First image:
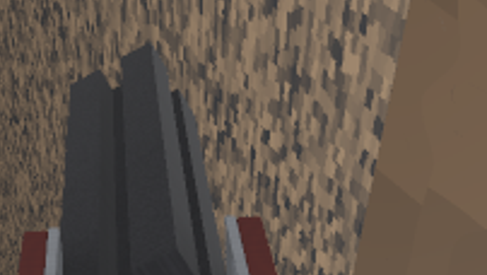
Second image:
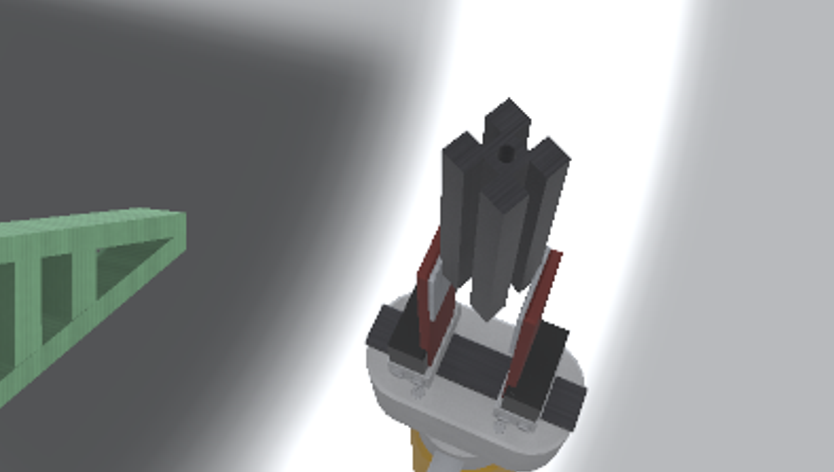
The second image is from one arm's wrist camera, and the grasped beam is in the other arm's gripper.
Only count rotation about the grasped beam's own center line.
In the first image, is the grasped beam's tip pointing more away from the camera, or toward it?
away

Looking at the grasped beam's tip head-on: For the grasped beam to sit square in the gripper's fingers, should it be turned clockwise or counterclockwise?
counterclockwise
